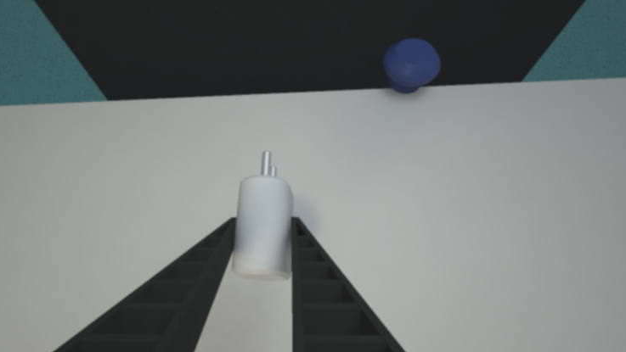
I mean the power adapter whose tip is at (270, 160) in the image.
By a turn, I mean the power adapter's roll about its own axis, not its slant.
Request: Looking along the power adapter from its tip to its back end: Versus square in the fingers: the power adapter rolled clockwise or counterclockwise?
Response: Clockwise
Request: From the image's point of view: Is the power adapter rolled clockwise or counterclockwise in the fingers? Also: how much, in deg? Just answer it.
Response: Counterclockwise, 6.1 degrees
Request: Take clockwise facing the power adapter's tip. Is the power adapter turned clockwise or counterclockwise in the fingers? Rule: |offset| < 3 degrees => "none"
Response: Clockwise
